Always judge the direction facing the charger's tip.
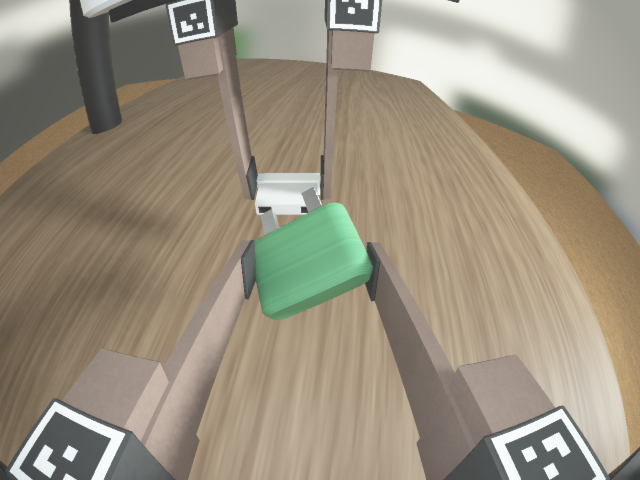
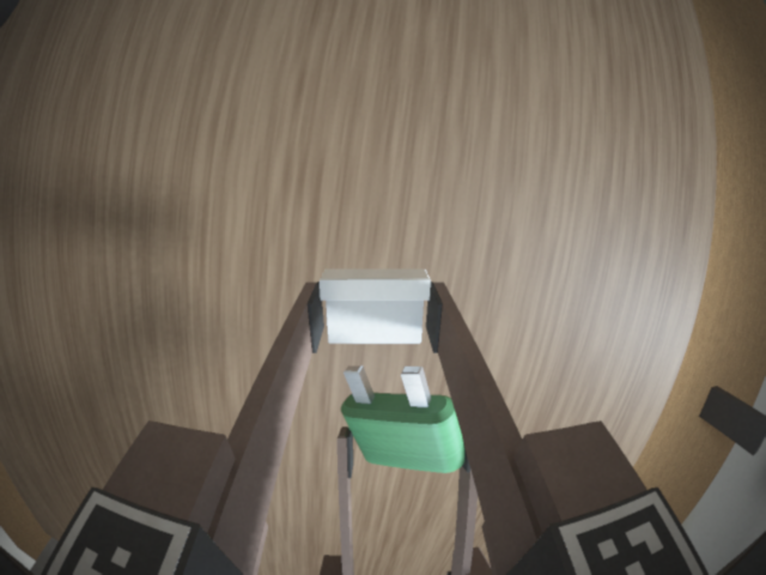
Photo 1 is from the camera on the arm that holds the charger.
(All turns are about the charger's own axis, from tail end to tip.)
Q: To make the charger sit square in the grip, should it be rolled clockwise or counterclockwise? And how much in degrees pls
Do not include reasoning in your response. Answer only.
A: 24° counterclockwise
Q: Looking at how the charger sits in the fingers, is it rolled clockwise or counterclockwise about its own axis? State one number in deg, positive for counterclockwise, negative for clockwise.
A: -24
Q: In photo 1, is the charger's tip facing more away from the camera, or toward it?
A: Away
